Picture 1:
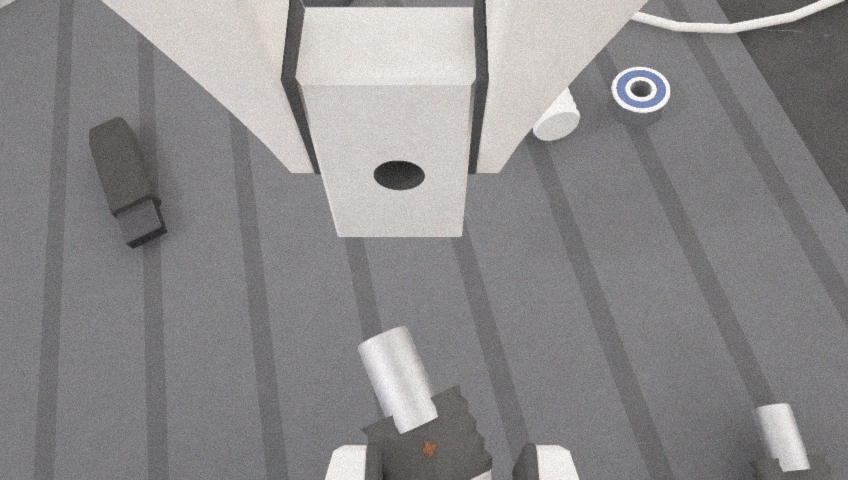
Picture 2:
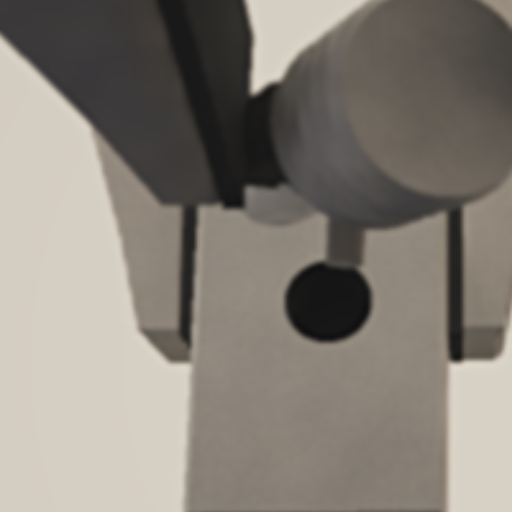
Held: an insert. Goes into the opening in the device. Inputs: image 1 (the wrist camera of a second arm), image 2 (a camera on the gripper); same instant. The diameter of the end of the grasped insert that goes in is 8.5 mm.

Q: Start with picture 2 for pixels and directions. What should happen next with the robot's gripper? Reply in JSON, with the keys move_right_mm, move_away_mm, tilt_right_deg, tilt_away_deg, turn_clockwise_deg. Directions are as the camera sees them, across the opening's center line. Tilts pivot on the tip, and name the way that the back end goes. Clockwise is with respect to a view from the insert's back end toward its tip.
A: {"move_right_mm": 2.0, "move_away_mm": -0.3, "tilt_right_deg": -19, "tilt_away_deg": 21, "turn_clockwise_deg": 0}
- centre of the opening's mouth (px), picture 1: (399, 175)
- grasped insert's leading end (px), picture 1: (381, 336)
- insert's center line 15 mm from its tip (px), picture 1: (419, 426)
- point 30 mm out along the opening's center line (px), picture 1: (394, 329)
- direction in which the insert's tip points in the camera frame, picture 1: [-0.40, -0.89, 0.21]
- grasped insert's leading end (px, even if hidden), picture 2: (273, 180)
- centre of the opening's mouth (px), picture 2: (328, 301)
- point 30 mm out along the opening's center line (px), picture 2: (297, 182)
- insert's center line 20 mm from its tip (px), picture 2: (348, 140)
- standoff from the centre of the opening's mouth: 31 mm
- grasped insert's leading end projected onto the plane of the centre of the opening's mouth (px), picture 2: (309, 303)
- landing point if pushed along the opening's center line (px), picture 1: (388, 176)
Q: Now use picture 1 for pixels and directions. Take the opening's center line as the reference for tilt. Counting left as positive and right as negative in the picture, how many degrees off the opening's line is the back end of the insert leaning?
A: -24.8°
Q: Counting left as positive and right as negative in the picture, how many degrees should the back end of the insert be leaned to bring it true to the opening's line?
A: 24.8°
